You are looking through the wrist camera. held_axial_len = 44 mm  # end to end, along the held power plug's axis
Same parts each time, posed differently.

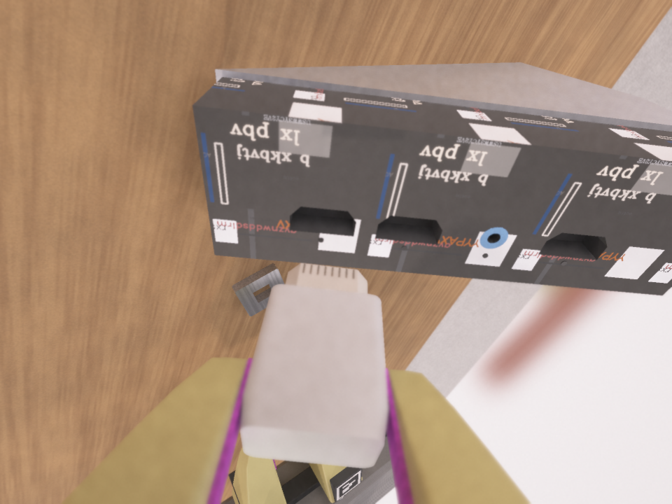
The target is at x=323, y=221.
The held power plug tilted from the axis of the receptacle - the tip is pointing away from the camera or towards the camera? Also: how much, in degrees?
0°

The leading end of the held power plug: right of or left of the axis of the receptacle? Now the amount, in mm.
right, 2 mm
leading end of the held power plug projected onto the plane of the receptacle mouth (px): x=329, y=222

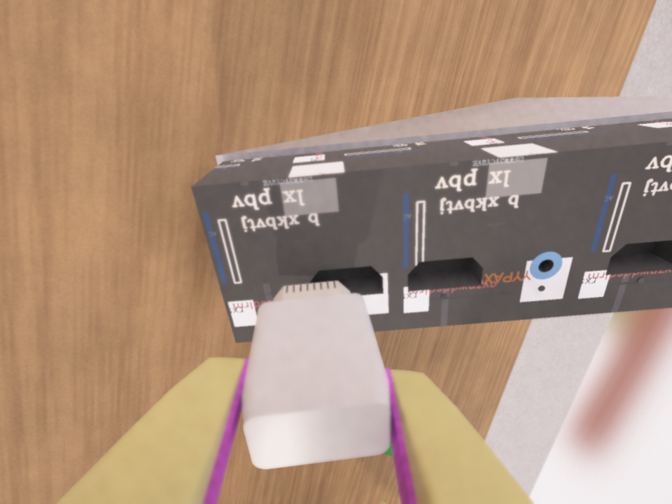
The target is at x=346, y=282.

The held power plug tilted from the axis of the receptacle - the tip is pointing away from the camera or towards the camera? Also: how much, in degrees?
away, 1°

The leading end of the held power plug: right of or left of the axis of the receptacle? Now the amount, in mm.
left, 10 mm
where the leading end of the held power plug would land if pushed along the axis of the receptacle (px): x=313, y=285

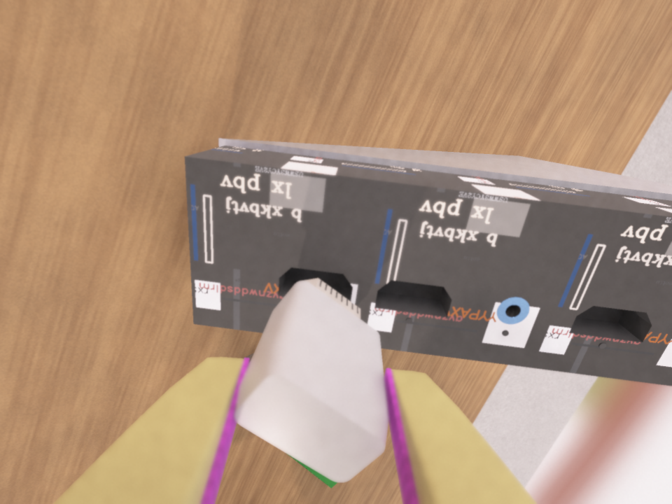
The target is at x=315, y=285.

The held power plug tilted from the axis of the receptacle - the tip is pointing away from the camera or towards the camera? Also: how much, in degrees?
away, 1°

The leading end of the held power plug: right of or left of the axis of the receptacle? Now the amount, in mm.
right, 5 mm
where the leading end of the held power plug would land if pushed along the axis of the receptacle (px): x=330, y=295

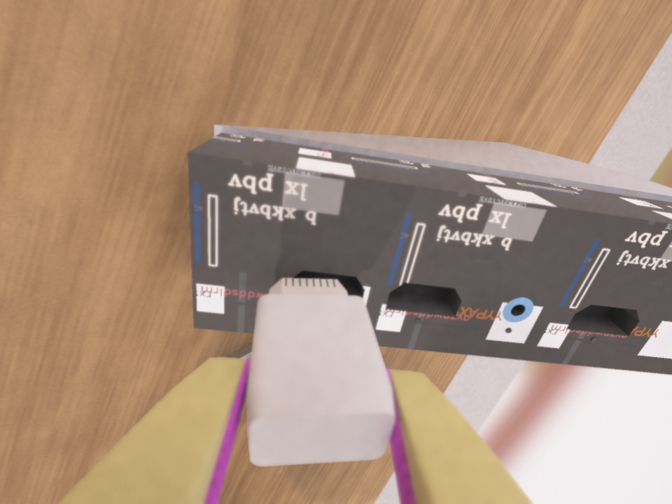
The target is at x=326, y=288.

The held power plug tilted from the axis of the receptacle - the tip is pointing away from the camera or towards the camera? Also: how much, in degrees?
towards, 2°

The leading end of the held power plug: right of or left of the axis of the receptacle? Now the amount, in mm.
left, 5 mm
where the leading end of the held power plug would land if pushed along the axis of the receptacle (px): x=308, y=287

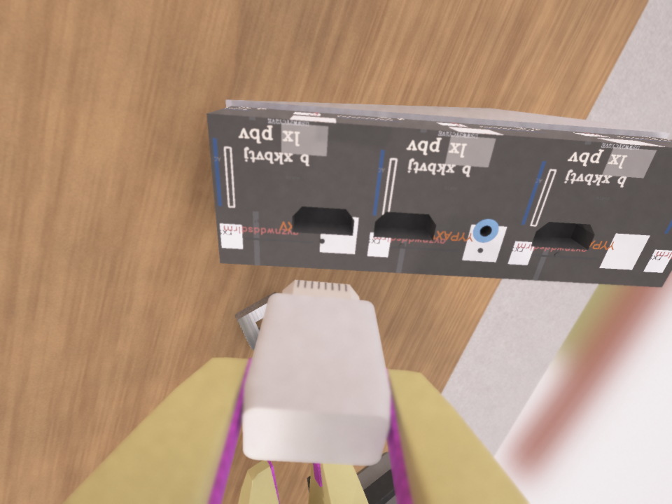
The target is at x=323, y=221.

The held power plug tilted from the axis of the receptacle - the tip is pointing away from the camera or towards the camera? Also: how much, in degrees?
0°
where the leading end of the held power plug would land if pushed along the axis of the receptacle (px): x=322, y=245

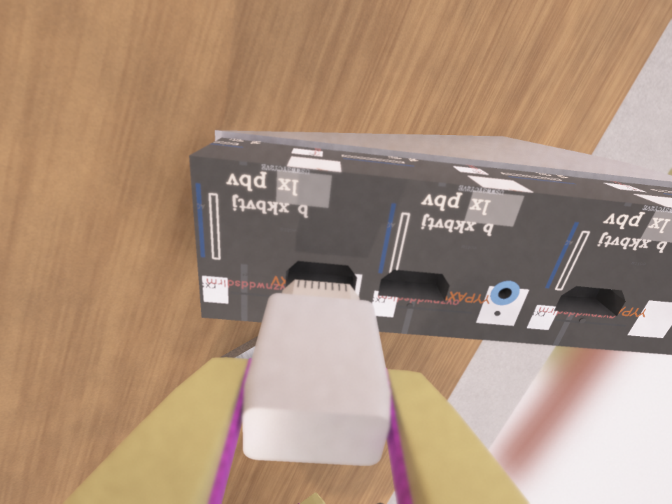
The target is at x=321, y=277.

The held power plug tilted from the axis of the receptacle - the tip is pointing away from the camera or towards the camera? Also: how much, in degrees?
0°

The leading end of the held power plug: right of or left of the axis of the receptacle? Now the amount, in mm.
0 mm
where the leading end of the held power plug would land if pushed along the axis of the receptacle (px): x=321, y=277

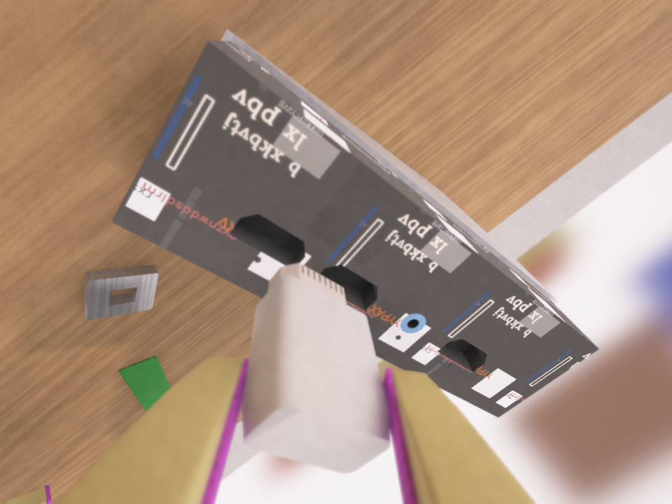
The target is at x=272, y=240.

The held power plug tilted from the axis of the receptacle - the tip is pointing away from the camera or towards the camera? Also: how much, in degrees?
towards, 3°

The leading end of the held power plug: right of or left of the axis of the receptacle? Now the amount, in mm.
right, 11 mm
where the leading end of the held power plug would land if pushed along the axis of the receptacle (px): x=310, y=264
